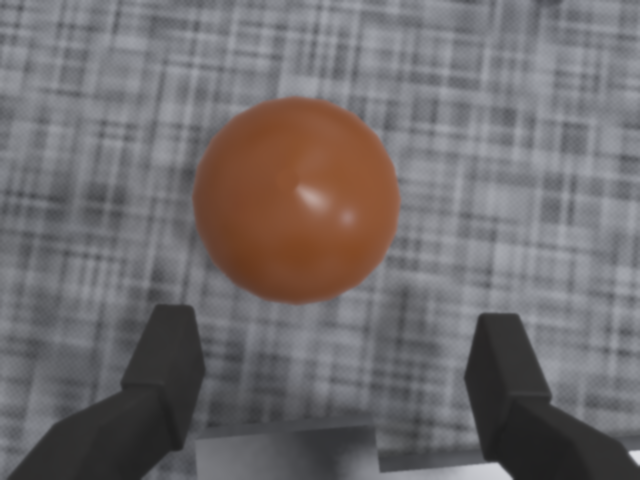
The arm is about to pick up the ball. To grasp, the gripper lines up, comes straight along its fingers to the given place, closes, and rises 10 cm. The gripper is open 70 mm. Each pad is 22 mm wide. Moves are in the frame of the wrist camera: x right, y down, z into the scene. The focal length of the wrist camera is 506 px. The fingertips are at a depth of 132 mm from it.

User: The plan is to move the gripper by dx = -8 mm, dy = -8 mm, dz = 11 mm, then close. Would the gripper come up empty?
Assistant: Yes
